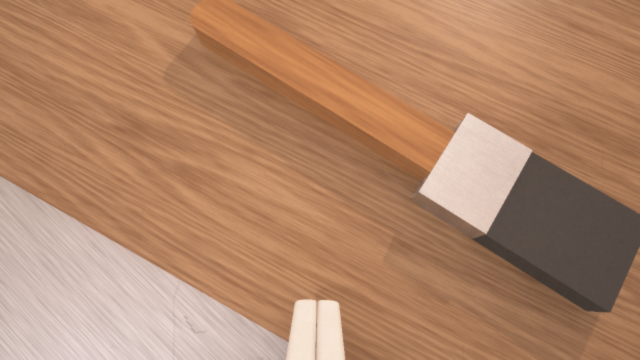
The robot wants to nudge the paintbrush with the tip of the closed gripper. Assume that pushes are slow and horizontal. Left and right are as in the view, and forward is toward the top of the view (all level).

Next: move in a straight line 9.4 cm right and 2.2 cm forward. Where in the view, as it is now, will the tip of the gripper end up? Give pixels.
[586, 248]

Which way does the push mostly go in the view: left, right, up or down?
right

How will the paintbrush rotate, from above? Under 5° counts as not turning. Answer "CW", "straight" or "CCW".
CCW
